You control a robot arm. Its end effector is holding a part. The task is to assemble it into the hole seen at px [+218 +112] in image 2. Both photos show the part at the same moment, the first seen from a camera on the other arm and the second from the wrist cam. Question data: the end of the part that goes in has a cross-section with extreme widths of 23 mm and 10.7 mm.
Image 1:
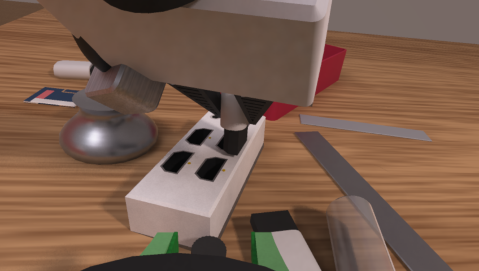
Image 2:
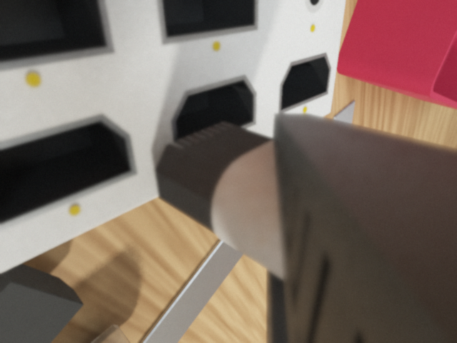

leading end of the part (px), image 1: [234, 146]
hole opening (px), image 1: [228, 141]
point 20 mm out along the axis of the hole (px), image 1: [229, 115]
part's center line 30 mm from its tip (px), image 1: [237, 104]
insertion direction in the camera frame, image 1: [-0.04, 0.88, 0.47]
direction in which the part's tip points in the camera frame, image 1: [-0.05, 0.90, 0.44]
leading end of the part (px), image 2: [198, 154]
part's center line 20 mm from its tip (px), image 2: [272, 188]
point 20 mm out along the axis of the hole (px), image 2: [291, 136]
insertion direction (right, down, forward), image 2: [-0.70, -0.34, 0.63]
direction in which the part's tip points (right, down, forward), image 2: [-0.73, -0.33, 0.60]
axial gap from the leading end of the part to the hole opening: 1.9 mm
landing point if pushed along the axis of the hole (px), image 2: [192, 152]
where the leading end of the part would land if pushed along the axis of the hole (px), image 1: [234, 148]
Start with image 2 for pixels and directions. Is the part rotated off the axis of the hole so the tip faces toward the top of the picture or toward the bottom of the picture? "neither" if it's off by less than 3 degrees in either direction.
neither
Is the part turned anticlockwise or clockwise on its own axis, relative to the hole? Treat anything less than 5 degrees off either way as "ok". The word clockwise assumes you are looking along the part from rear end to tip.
ok
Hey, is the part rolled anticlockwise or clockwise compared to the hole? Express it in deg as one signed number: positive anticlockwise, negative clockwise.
0.0
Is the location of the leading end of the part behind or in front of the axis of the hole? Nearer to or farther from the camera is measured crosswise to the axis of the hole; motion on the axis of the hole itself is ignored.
in front
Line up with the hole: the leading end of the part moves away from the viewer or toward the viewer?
away
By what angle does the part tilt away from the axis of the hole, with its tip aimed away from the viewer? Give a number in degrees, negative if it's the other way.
-2.0
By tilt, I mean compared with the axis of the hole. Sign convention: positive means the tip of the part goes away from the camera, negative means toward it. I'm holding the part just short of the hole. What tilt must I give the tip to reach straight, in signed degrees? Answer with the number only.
2.0
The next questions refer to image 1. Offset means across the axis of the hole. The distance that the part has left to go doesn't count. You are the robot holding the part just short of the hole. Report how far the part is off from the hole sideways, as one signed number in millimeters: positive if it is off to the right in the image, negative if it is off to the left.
+4.3 mm
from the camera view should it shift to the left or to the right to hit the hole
to the left
